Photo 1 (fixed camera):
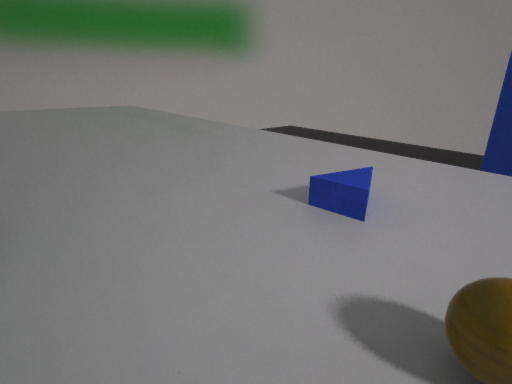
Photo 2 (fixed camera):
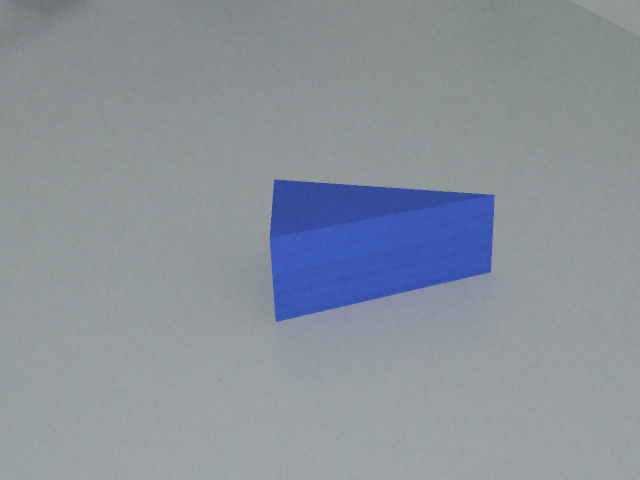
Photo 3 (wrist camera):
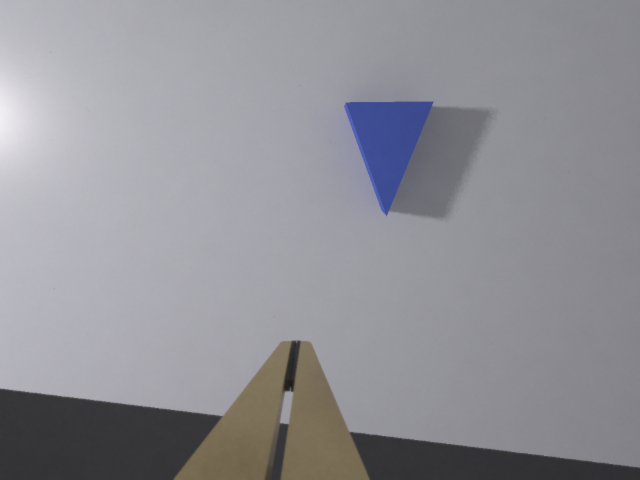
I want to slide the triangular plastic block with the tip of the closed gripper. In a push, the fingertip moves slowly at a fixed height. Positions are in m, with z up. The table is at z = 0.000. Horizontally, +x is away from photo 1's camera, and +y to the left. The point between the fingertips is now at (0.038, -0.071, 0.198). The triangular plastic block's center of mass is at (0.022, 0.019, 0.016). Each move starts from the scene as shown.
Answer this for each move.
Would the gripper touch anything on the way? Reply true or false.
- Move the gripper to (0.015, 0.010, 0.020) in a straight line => true
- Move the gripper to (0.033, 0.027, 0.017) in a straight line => true
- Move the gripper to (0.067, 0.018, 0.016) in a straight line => false
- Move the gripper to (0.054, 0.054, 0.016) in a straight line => false
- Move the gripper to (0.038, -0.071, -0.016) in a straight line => true
